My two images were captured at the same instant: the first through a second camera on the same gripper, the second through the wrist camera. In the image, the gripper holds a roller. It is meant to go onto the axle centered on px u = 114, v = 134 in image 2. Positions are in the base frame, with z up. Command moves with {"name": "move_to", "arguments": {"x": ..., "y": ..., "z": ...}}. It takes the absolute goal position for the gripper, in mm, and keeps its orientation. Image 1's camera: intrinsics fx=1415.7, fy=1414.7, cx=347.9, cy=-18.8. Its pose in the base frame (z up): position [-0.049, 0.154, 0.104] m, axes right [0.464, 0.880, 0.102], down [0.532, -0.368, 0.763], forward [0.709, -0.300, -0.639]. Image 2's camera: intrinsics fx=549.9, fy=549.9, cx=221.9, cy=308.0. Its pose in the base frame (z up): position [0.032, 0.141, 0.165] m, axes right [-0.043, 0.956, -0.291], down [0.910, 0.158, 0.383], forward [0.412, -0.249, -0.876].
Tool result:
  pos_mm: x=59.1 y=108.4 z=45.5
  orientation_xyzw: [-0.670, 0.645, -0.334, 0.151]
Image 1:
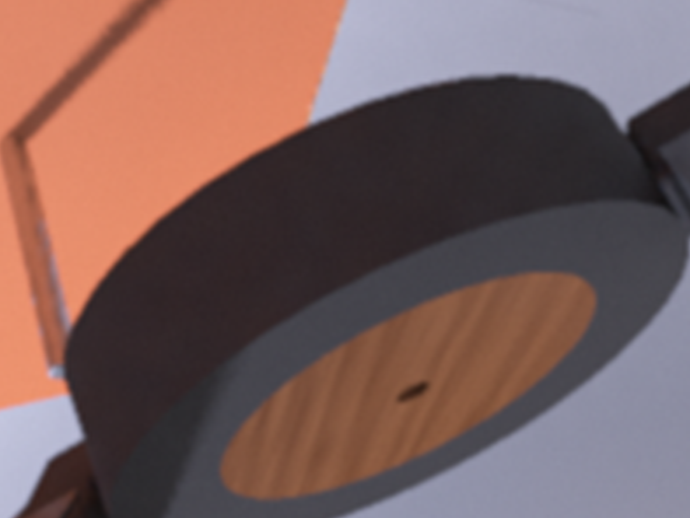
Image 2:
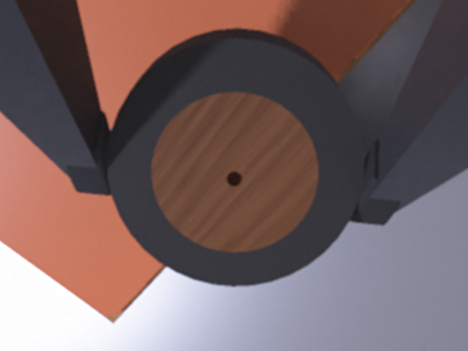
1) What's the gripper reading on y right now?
108.4
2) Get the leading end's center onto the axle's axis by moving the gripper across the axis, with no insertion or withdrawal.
{"name": "move_to", "arguments": {"x": 56.5, "y": 80.6, "z": 51.0}}
